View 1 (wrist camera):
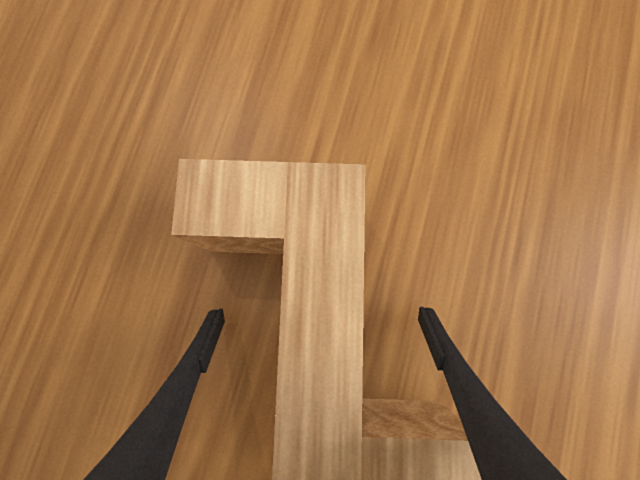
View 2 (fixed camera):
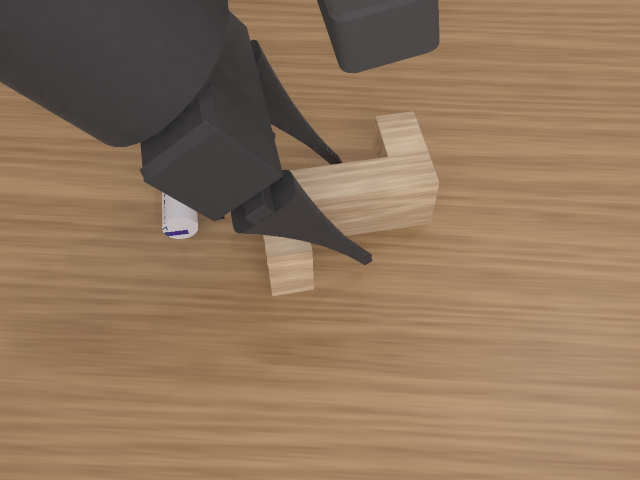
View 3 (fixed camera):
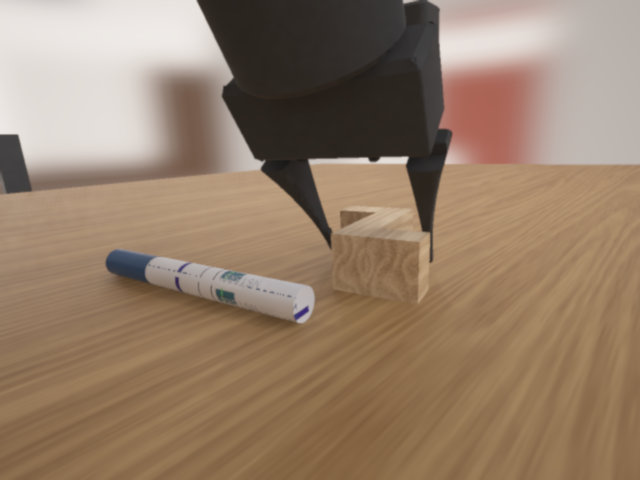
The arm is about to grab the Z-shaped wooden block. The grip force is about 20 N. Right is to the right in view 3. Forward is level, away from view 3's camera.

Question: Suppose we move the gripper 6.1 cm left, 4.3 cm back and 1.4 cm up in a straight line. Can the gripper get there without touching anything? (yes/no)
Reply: no
